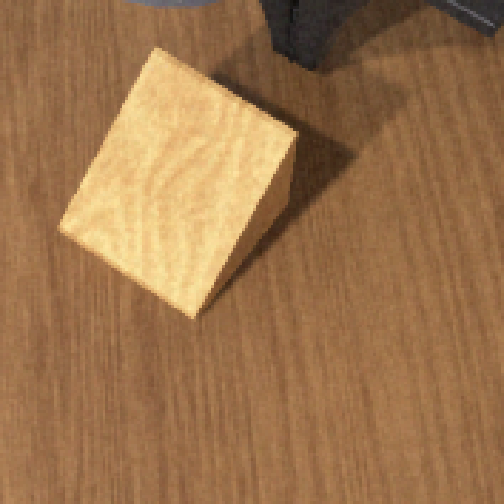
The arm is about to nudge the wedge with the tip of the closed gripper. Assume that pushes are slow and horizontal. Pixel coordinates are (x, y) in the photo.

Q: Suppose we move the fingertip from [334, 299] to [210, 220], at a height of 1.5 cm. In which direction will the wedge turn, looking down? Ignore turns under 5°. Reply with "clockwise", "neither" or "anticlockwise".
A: clockwise
